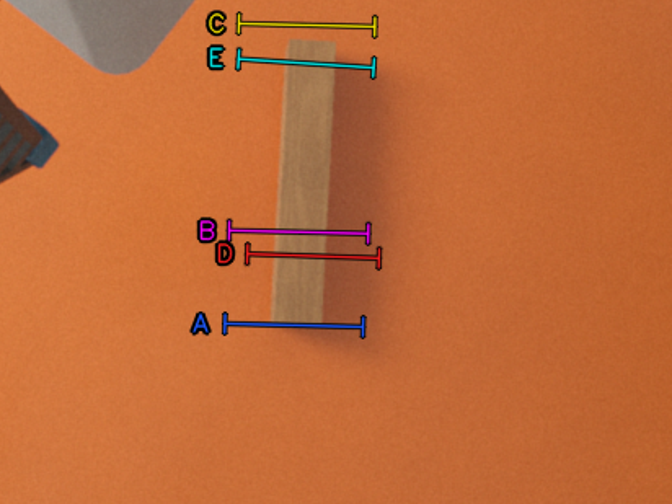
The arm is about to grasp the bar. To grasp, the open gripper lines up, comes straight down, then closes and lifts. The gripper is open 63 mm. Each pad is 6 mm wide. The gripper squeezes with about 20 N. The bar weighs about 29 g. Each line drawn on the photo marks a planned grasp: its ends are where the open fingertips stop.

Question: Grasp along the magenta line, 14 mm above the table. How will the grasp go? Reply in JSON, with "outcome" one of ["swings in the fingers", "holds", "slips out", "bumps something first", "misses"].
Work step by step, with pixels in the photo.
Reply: Open fingertips: [229, 230] and [368, 233]
Way in: clear.
The fingers overlap it by 4 mm from their tips.
Width at the pads: 21 mm
Once gripped, the pads press on it head-on.
Weight: about 29 g
Center of mass: [302, 183], 23 mm horizontally from the middle of where it's gripped
The pads can hold that.
Answer: {"outcome": "holds"}
